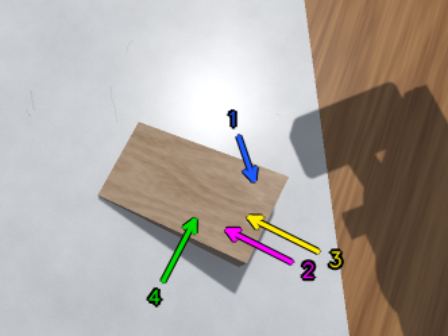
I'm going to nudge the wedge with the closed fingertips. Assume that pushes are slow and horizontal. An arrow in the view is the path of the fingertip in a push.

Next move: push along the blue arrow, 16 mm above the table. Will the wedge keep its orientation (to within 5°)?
No.
